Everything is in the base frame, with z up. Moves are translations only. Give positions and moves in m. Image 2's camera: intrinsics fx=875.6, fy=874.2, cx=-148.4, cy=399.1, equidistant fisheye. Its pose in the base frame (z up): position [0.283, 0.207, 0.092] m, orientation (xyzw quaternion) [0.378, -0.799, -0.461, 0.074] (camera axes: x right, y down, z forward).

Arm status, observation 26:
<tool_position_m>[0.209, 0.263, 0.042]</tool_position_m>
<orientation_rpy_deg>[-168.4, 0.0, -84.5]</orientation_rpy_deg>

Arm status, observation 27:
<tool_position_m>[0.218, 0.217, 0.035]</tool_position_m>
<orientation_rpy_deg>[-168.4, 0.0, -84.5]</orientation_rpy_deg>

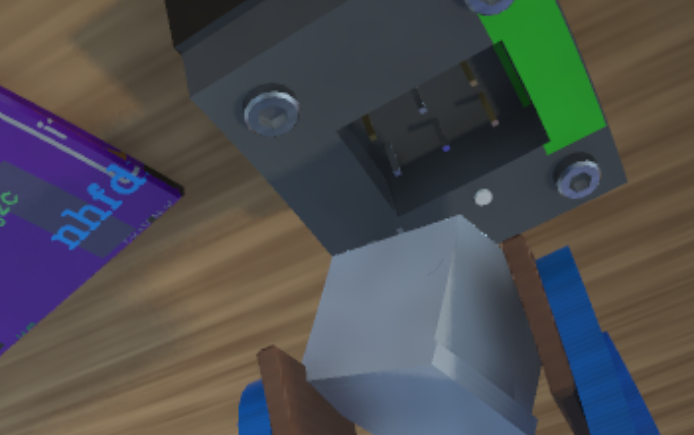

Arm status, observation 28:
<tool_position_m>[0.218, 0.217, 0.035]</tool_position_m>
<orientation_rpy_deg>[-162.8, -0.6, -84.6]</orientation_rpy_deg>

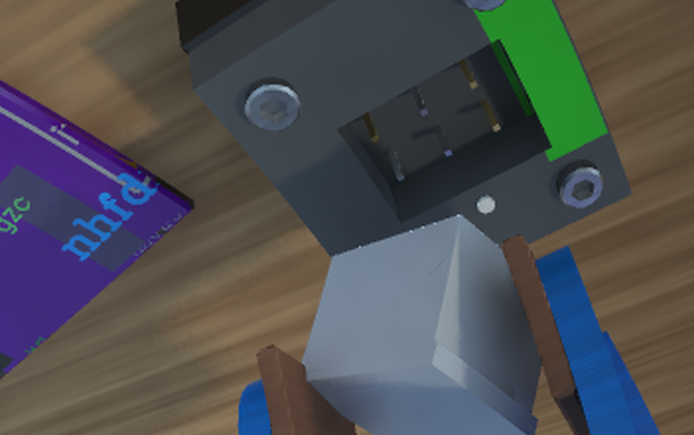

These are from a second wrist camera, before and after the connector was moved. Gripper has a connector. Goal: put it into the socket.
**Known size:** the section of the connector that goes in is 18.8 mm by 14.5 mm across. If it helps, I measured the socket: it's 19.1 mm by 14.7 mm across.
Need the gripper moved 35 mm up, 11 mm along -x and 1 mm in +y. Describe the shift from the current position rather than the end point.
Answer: [-0.011, 0.001, 0.035]
